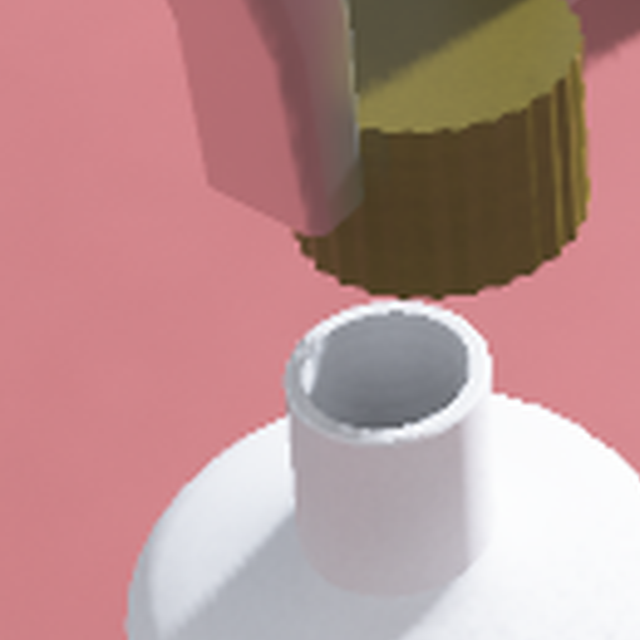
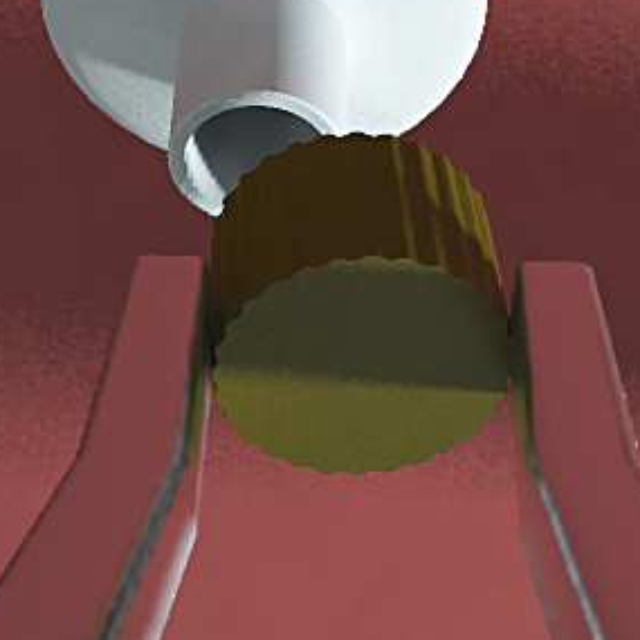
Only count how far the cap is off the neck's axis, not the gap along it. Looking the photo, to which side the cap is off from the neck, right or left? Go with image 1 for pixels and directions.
Right
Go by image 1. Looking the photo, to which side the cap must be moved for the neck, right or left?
Left
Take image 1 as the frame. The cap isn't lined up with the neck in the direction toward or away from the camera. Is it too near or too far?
Too far
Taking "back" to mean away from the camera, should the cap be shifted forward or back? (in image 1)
forward
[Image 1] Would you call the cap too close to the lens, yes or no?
No
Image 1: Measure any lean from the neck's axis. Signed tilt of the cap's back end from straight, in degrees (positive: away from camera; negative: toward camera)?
+5°
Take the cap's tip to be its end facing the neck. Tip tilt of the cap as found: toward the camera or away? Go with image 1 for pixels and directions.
As found, the tip is tilted 5° toward the camera.
